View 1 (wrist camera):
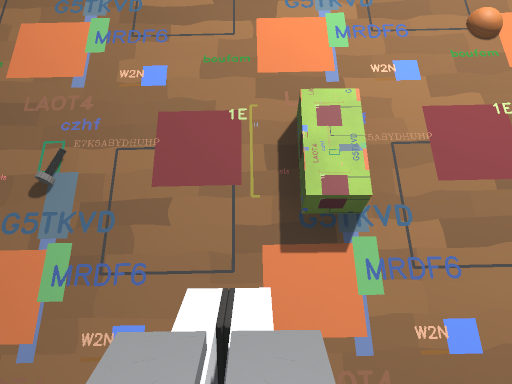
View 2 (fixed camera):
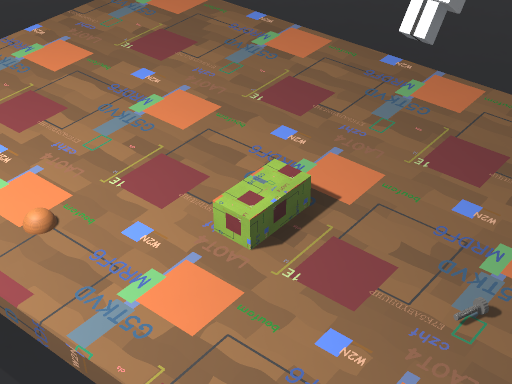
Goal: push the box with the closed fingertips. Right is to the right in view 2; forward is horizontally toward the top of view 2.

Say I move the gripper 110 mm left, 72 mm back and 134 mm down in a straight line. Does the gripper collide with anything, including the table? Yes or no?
Yes
